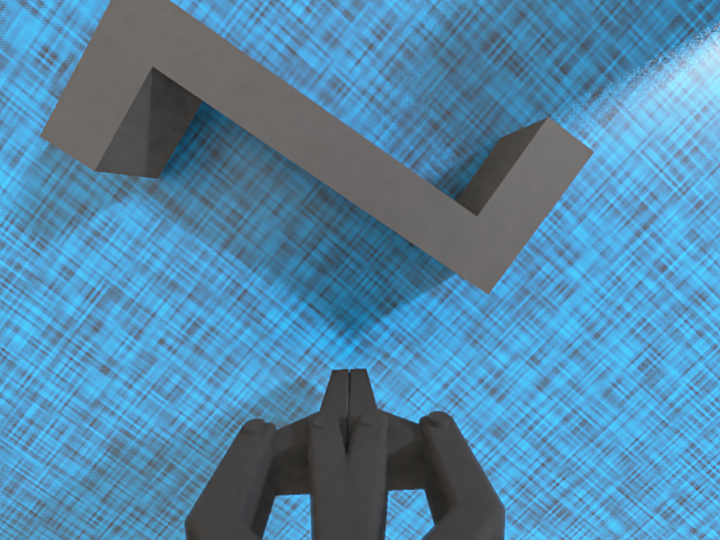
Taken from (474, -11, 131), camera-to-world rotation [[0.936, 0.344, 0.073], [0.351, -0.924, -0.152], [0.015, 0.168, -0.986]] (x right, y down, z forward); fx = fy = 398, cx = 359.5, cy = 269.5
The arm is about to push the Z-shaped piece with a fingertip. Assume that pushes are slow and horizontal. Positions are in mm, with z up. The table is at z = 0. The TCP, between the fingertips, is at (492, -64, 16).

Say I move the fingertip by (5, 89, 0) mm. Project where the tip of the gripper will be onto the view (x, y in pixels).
(479, 107)

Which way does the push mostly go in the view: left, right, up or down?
up

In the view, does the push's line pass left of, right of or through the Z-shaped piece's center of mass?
Right of it

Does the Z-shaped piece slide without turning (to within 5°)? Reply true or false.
false
